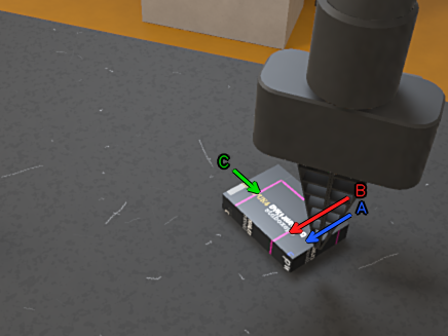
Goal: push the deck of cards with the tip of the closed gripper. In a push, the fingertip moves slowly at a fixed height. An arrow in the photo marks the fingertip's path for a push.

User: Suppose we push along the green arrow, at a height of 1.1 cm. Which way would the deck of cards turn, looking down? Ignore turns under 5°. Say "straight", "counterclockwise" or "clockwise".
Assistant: straight
